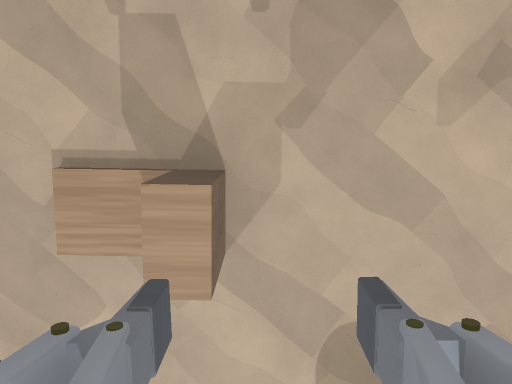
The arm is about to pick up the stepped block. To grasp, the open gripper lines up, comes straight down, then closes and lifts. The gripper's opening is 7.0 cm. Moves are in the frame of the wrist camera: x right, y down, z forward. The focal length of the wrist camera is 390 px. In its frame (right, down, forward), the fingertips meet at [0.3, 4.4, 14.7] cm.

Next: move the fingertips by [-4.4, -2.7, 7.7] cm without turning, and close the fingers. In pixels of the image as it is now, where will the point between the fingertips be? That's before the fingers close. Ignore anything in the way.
[184, 221]

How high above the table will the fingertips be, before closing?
3.7 cm

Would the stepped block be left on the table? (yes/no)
no

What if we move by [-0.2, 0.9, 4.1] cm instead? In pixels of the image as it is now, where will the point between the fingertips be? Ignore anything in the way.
[257, 300]

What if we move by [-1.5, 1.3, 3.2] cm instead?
[228, 315]

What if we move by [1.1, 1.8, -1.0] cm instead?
[295, 367]

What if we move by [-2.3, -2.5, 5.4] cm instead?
[216, 227]
